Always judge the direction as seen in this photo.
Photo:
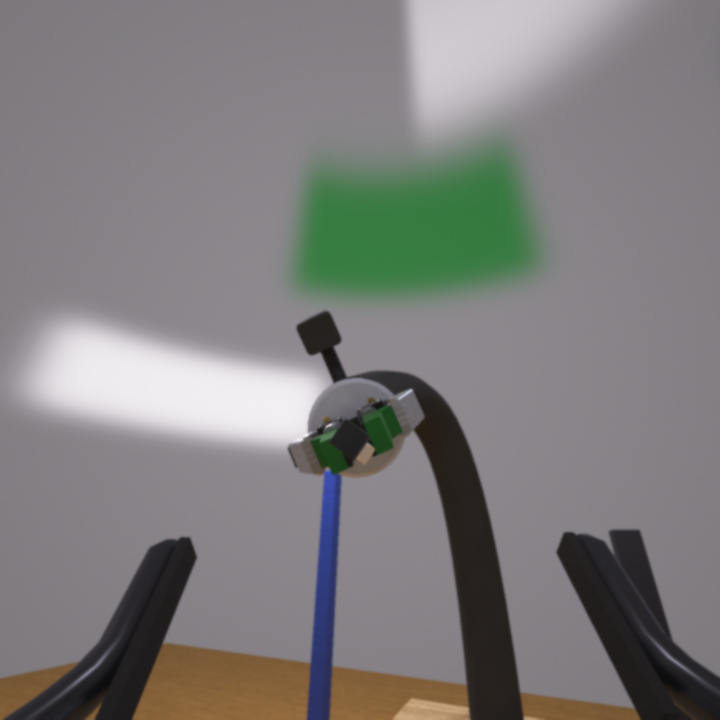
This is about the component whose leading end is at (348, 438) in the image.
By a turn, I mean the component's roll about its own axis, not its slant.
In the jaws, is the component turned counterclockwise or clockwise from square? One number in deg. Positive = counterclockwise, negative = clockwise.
32
